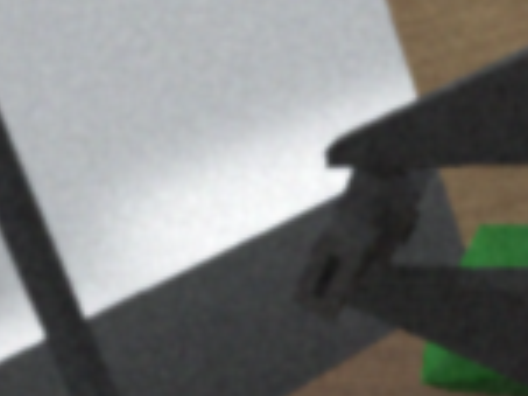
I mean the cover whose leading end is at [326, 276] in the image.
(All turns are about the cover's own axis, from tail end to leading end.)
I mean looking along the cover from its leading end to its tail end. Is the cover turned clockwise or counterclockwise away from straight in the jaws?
Clockwise
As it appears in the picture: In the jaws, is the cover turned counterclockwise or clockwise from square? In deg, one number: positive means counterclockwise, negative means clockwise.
-28
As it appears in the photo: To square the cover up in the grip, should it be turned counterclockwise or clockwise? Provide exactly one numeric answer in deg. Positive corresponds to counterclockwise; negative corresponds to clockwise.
28
